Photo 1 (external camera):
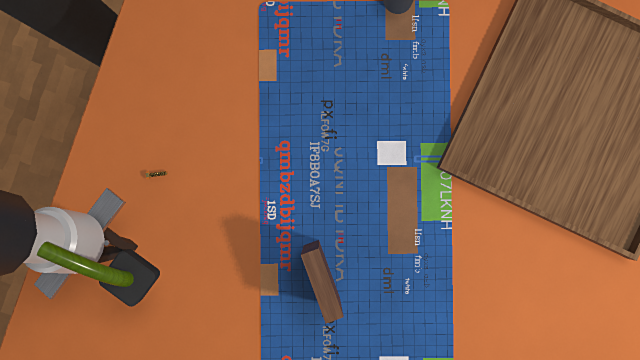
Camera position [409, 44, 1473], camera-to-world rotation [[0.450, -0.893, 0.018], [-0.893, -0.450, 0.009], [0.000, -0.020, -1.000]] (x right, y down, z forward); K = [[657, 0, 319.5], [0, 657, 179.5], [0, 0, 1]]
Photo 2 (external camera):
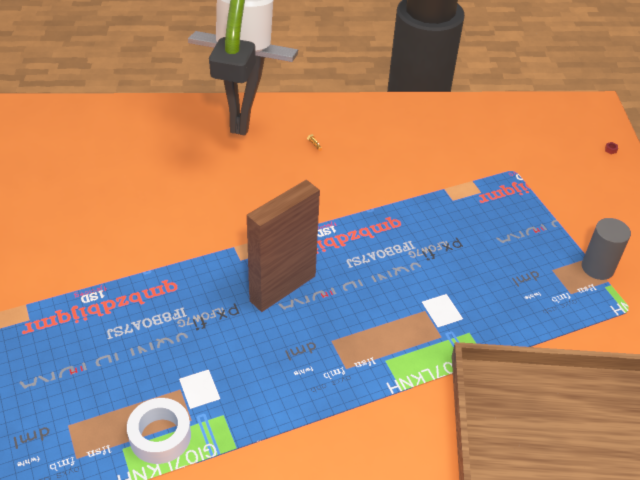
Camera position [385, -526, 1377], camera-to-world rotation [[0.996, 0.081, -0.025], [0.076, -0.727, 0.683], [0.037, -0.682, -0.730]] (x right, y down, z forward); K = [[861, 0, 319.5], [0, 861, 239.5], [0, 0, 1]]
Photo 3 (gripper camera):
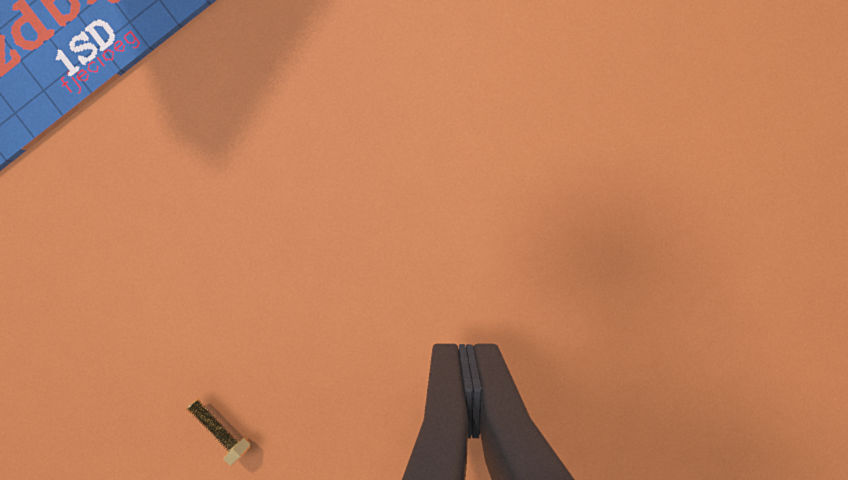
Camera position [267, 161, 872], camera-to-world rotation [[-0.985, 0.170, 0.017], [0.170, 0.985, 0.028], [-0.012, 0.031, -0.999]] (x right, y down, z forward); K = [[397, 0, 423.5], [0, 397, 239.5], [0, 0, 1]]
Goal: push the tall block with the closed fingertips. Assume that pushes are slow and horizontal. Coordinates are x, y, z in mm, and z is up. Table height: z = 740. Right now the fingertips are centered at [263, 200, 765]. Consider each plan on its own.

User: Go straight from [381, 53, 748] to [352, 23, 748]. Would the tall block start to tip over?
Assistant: No

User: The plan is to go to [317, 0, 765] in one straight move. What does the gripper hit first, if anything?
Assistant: The tall block

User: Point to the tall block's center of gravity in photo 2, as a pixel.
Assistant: [283, 247]

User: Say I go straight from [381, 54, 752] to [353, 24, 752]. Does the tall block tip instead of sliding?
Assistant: No.

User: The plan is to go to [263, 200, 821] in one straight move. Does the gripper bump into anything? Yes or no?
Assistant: No

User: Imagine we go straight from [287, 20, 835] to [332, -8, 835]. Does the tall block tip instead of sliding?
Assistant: Yes.

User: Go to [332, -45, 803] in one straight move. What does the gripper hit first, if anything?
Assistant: The tall block

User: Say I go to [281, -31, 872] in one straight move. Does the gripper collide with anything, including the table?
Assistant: No.

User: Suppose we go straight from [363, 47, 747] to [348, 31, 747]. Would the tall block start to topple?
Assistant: No.
